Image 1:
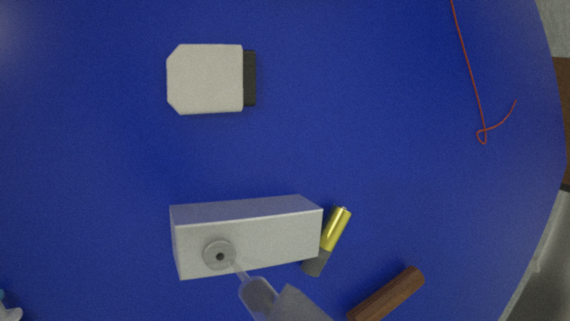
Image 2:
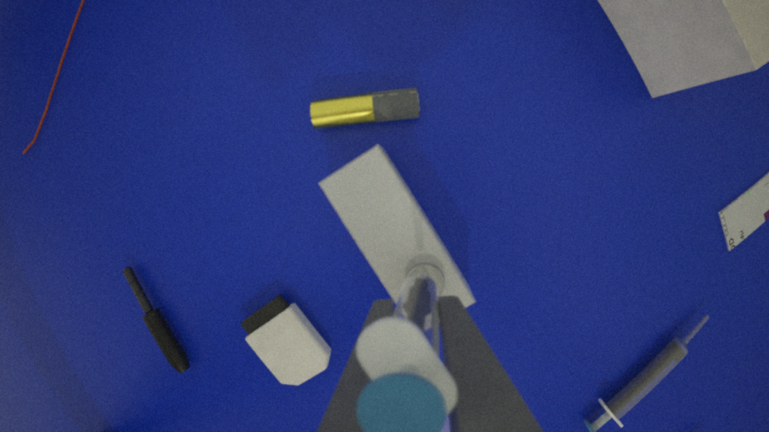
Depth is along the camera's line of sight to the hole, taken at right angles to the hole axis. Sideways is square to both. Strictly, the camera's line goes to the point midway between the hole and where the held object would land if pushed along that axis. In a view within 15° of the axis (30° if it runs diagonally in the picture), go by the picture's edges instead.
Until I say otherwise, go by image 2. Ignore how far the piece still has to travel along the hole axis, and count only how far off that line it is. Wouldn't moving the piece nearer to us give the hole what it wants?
No
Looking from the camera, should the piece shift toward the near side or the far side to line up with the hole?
Far side
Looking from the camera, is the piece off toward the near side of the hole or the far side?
Near side
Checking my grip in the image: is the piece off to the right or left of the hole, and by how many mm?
Left, 1.0 mm
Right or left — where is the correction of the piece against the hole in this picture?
Right
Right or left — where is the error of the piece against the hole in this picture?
Left
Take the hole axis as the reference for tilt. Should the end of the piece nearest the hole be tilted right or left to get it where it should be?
left
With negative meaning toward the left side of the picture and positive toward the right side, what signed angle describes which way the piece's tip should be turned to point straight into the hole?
-3°
